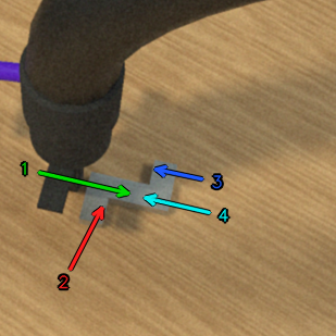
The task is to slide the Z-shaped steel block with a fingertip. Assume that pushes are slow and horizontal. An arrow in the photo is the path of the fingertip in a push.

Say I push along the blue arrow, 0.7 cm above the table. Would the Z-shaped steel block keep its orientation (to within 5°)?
No.
